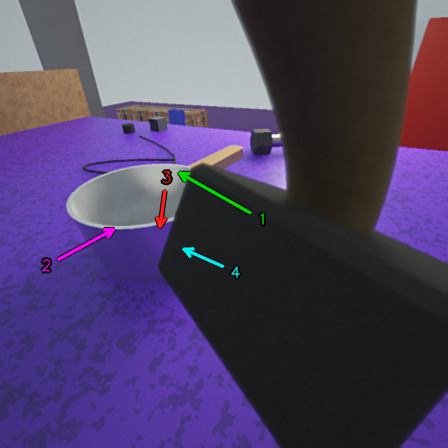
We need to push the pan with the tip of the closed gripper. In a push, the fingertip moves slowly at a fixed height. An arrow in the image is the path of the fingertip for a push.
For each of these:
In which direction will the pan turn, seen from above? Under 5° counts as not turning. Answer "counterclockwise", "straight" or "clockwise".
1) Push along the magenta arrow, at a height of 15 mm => clockwise
